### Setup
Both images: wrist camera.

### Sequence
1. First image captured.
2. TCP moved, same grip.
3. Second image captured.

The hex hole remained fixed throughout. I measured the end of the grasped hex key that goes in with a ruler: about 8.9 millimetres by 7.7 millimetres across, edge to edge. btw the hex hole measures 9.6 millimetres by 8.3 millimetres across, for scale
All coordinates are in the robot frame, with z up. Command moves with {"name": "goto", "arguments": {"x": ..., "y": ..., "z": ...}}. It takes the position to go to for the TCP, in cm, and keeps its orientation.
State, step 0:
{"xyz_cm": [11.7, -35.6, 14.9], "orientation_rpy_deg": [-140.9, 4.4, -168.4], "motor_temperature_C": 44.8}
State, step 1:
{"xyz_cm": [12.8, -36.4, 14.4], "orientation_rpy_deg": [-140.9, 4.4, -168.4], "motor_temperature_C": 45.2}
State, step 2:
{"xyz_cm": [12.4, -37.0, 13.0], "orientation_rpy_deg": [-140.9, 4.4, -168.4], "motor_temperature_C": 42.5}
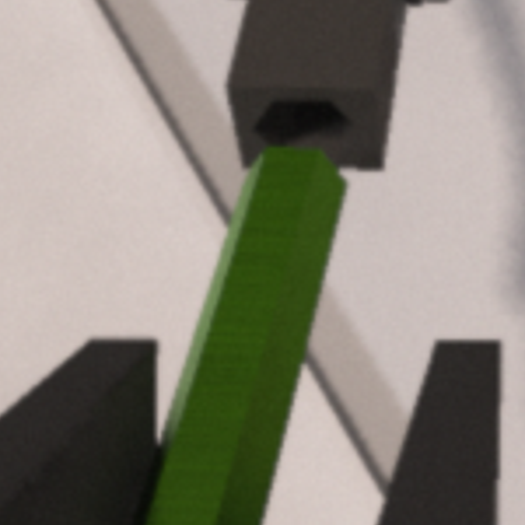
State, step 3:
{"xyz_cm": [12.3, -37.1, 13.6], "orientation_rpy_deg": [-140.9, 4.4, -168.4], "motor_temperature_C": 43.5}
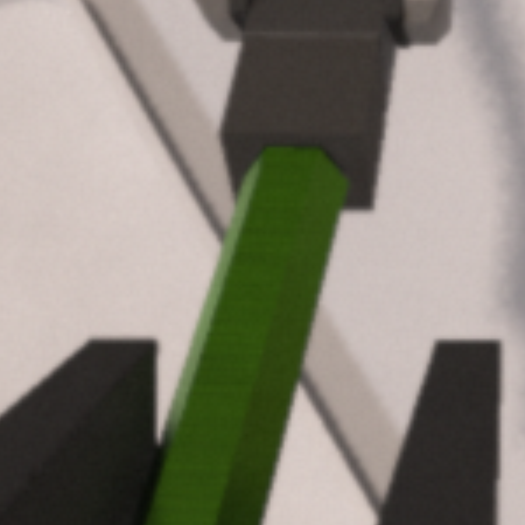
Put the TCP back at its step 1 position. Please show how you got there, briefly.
Now at [12.3, -37.1, 13.6]
Move by [0.5, 0.7, 0.8]
x: 12.3 + 0.5 = 12.8
y: -37.1 + 0.7 = -36.4
z: 13.6 + 0.8 = 14.4
Final answer: {"name": "goto", "arguments": {"x": 12.8, "y": -36.4, "z": 14.4}}
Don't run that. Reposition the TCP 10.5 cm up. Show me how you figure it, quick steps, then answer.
Now at [12.3, -37.1, 13.6]
Move by [0.0, 0.0, 10.5]
x: 12.3 + 0.0 = 12.3
y: -37.1 + 0.0 = -37.1
z: 13.6 + 10.5 = 24.1
Final answer: {"name": "goto", "arguments": {"x": 12.3, "y": -37.1, "z": 24.1}}
